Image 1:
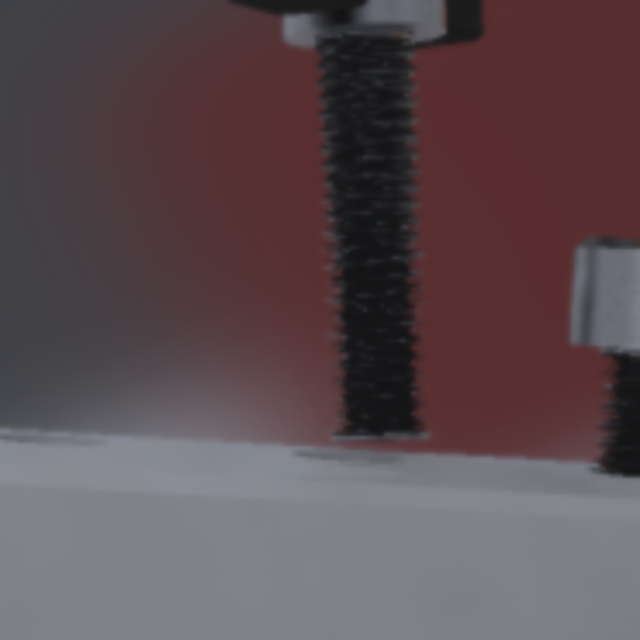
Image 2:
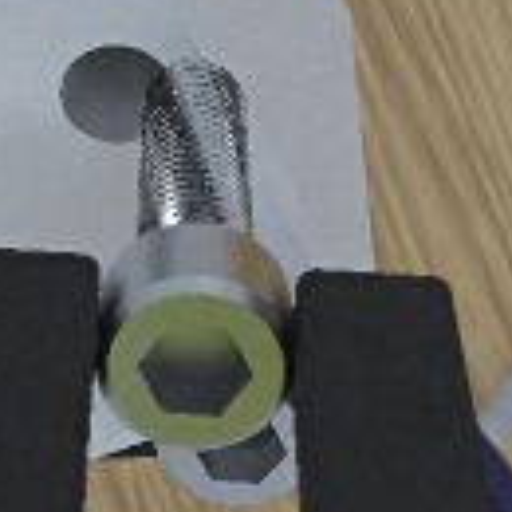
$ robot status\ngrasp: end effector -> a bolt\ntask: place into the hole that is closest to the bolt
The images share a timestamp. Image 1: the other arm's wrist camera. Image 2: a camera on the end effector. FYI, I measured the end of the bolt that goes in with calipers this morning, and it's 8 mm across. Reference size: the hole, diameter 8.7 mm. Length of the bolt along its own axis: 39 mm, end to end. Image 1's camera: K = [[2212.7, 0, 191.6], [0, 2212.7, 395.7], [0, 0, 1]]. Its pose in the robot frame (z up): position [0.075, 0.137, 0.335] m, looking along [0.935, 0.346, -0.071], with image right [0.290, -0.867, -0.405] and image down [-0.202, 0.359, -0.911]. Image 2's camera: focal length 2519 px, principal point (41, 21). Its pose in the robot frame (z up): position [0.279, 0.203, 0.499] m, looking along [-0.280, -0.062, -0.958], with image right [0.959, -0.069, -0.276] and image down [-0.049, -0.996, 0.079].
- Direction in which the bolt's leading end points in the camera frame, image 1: [0.04, 1.00, 0.00]
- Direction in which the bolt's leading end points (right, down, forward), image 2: [0.05, -0.39, 0.92]
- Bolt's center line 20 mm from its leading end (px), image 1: (370, 178)
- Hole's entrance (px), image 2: (116, 94)
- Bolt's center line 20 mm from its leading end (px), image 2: (194, 228)
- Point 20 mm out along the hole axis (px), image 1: (364, 186)
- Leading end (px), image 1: (381, 439)
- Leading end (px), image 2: (194, 106)
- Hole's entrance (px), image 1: (348, 456)

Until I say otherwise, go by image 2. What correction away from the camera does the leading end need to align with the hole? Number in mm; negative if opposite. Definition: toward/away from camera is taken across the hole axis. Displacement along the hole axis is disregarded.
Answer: -0.1
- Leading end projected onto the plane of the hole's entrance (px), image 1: (380, 453)
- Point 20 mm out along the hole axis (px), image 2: (107, 243)

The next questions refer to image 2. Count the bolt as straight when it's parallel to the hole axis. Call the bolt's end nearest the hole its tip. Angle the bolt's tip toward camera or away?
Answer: toward
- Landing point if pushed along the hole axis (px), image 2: (194, 98)

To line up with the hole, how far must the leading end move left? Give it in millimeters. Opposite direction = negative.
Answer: 5.9

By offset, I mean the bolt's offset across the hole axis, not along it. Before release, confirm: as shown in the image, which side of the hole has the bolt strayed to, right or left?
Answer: Right

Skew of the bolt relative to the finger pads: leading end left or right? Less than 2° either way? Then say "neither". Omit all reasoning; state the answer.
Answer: neither

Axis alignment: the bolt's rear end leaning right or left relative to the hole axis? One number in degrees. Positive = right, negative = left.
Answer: 0

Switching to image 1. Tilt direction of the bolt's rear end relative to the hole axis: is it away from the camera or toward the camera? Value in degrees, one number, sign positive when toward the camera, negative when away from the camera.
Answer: -3
